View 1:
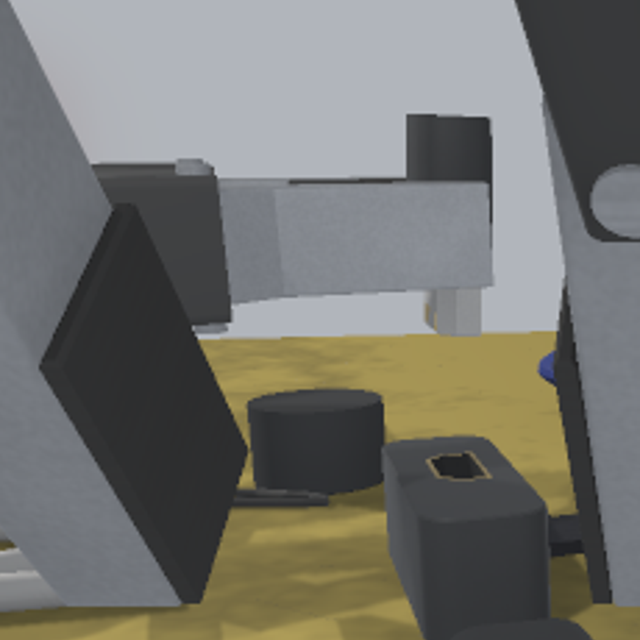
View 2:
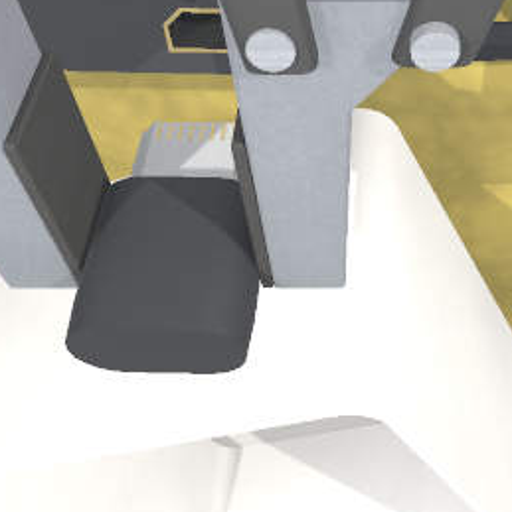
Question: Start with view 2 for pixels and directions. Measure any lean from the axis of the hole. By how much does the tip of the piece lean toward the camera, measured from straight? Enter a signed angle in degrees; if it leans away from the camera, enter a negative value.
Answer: 2.5°

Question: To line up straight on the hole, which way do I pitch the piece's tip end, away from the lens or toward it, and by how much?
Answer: Away from the lens, 2.5°

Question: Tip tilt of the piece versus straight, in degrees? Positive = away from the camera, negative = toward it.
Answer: -2.5°
